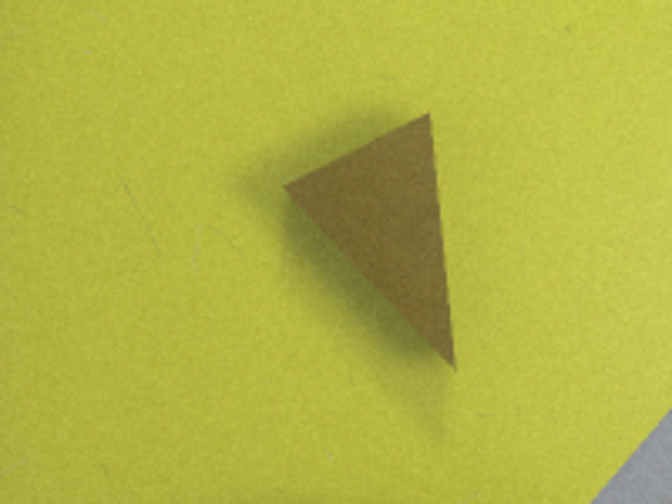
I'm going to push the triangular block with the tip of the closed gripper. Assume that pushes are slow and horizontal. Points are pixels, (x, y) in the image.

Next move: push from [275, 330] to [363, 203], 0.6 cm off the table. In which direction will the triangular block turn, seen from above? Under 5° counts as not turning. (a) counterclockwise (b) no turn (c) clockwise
c
